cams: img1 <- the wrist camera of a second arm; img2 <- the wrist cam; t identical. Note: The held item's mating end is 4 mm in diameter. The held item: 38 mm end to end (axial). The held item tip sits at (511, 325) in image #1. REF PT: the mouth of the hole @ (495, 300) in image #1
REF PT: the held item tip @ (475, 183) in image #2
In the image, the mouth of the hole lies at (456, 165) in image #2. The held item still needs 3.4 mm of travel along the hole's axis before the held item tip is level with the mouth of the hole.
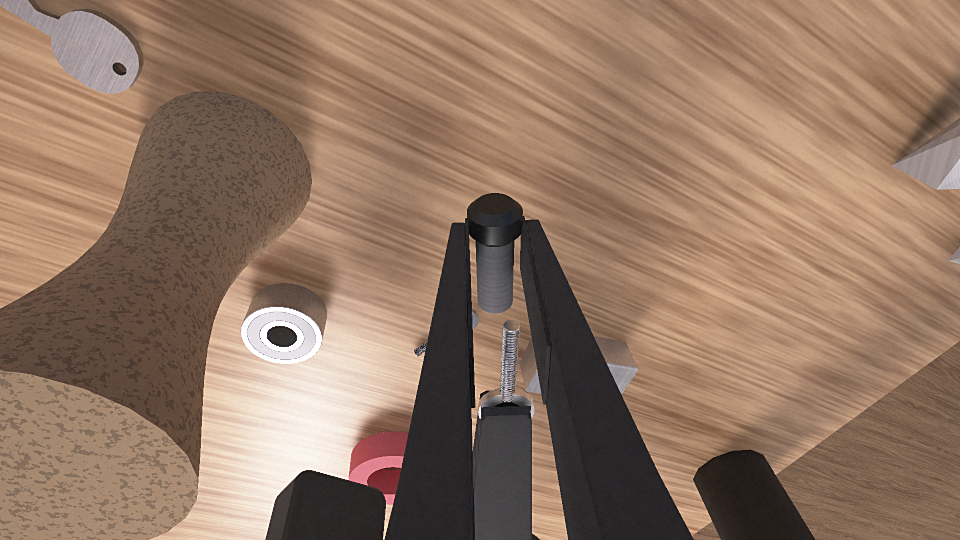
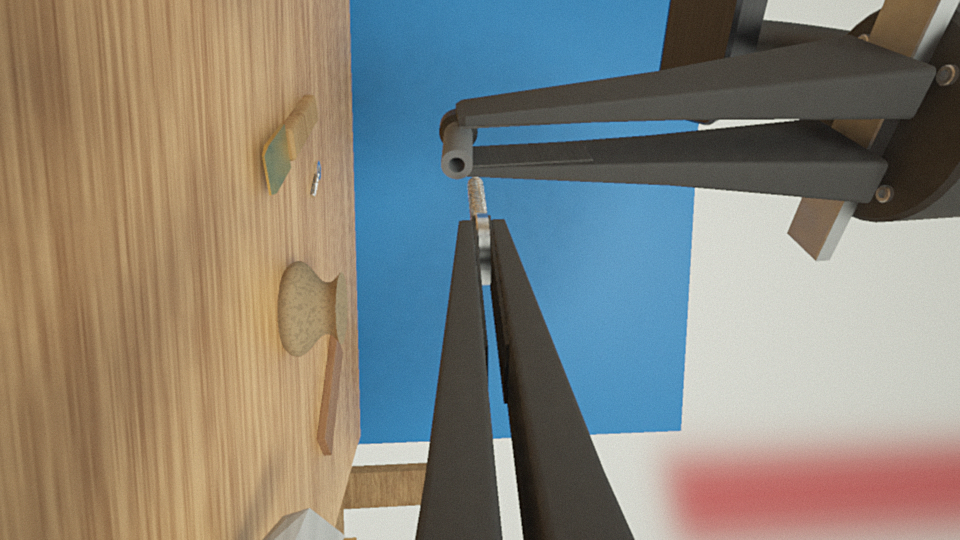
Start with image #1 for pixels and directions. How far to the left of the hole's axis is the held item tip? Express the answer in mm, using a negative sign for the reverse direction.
-4
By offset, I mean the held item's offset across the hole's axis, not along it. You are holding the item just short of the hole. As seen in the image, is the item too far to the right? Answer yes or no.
Yes
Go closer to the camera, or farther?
Farther.
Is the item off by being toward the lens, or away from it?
Toward the lens, 4 mm.
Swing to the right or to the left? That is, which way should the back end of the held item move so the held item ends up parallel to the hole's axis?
Right
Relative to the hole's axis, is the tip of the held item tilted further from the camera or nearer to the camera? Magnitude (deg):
3° further
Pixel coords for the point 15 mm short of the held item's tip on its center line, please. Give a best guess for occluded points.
(508, 369)
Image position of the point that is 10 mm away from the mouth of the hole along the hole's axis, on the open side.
(495, 330)
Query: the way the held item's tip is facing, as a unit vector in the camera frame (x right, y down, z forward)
[0.01, -0.79, -0.62]
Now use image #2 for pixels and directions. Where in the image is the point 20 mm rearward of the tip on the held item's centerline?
(479, 223)
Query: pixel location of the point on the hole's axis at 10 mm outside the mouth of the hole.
(455, 183)
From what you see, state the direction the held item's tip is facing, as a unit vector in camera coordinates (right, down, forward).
[-0.06, -0.58, 0.81]
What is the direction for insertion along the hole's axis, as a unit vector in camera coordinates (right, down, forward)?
[-0.01, -0.61, 0.79]
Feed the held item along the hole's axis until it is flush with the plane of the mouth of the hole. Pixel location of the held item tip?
(475, 177)
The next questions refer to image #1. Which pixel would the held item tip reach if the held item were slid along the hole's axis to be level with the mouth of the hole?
(511, 314)
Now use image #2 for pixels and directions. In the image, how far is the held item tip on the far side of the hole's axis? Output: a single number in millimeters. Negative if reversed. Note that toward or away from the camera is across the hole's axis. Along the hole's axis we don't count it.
3
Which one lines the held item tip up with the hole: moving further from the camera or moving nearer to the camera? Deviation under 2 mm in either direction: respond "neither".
Nearer
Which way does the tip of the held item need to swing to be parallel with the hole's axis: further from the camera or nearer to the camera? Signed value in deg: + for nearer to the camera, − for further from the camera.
2
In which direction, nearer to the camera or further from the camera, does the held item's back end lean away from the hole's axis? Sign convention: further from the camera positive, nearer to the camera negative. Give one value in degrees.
-2
